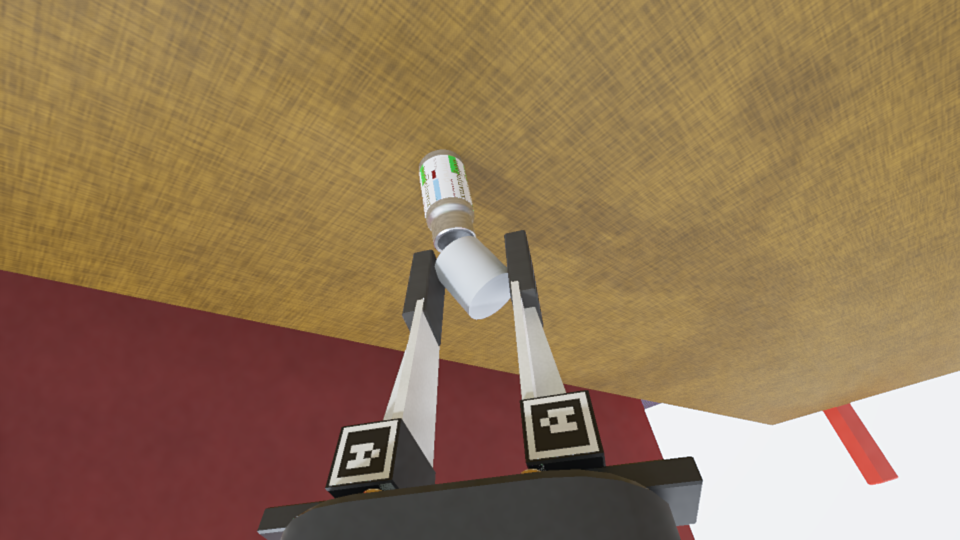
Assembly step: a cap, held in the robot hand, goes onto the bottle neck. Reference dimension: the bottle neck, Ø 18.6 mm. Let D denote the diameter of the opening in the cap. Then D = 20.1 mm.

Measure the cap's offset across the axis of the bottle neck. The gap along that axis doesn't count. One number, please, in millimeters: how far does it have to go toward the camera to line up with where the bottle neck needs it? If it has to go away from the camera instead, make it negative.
+2 mm
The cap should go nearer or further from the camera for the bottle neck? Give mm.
Nearer, 2 mm.
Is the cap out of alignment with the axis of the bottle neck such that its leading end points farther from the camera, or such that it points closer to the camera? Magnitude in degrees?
Farther, 4°
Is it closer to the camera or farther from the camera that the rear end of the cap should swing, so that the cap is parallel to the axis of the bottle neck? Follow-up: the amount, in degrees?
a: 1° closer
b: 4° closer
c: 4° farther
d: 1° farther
c
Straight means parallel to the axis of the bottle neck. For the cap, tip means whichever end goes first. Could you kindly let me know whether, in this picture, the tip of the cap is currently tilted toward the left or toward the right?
The tip is tilted toward the left.
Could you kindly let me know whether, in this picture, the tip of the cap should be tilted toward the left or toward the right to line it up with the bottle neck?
The tip should be tilted toward the right.
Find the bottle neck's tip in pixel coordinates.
(455, 242)
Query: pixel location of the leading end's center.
(457, 258)
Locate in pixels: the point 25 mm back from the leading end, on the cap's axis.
(493, 296)
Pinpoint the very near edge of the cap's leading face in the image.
(453, 240)
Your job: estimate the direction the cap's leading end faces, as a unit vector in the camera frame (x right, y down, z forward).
[-0.59, -0.62, 0.52]
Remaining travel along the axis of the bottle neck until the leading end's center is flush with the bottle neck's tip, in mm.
8 mm
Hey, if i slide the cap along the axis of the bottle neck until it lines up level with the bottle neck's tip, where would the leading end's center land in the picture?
(455, 244)
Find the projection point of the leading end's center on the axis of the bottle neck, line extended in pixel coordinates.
(457, 256)
